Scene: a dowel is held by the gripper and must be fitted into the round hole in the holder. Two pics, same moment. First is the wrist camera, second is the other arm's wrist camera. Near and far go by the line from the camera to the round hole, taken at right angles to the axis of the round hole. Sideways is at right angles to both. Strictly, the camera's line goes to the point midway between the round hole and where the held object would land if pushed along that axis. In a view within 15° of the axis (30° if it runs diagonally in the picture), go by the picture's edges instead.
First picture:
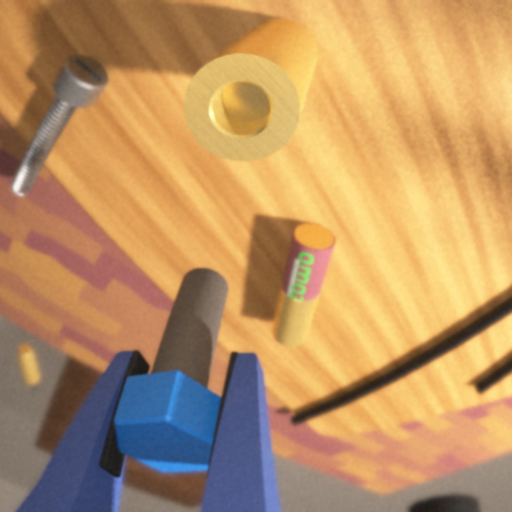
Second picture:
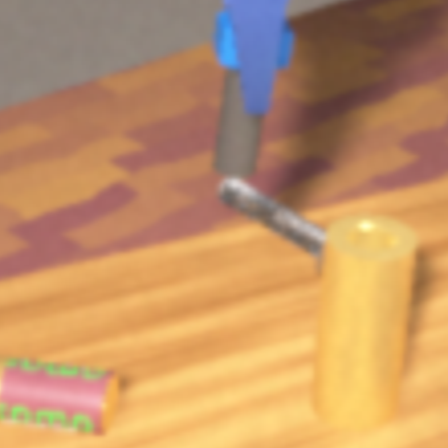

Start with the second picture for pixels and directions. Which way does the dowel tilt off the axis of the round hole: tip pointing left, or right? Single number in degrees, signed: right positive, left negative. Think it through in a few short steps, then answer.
Tip at (234, 167)
10 mm back along its center line: (239, 128)
If it were straight, that would be at (236, 127)
The difference has a component of 3.7 px right
At about 4.57 px/mm, that's 3.7 / 4.57 = 0.8 mm
Its back end leans asin(0.8 / 10) = 5° that way, so its tip points left
Answer: -5
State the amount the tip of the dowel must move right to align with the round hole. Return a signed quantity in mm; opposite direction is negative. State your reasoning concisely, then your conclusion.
Tip at (234, 167), round hole at (371, 237)
Gap along the axis ≈ 12.1 mm
Pushed straight in, it lands at (231, 214)
Its miss has a component of 141.4 px left
Scale that way ≈ 4.44 px/mm
Offset = 141.4 / 4.44 = 31.8 mm
Answer: 31.8
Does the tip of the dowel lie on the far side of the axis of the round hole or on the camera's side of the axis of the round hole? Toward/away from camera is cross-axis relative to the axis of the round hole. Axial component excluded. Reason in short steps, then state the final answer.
The second picture: tip at (234, 167), round hole at (371, 237)
The first picture: tip at (204, 287), round hole at (240, 109)
Let g be the gap along the axis, d the offset away from the second picture's camera, and s the offset to the right in the second picture
s ≈ -31.9 mm
In the second picture it looks 12.4 mm out along the axis: 0.87 g + 0.49 d + 0.03 s = 12.4
In the first picture it looks 10.9 mm across the axis (right is positive): -0.87 d - 0.49 s = 10.9
Solving: g = 12.3 mm, d = 5.4 mm
Answer: Far side
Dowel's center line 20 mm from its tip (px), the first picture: (183, 364)
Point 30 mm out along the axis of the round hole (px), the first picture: (188, 199)
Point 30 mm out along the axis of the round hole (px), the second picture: (383, 117)
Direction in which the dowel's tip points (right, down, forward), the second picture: [-0.19, 0.88, 0.44]
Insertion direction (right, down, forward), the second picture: [-0.11, 0.90, 0.42]
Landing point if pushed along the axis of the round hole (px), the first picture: (217, 248)
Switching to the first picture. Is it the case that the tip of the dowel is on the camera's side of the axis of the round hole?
No
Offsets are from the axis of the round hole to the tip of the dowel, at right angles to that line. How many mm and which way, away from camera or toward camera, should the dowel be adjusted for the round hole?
31.5 mm toward the camera.
